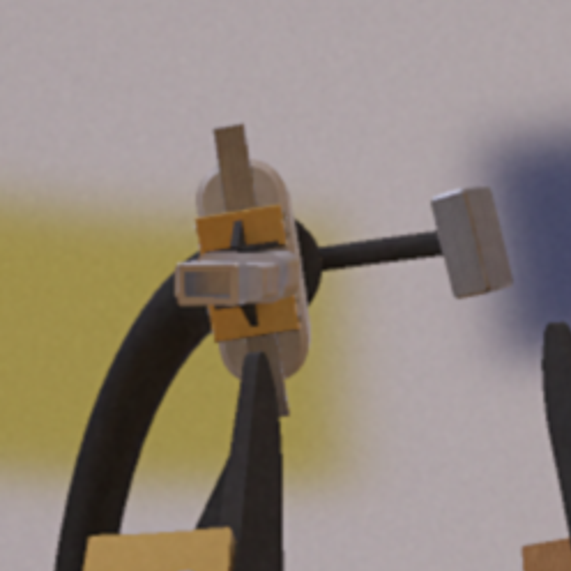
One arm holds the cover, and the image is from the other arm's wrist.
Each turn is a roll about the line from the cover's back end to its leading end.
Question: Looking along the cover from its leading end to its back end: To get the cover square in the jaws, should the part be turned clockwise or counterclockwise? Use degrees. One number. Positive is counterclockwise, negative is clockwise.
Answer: 9
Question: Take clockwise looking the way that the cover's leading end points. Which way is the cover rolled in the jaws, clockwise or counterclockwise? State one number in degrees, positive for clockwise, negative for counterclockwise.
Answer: -9
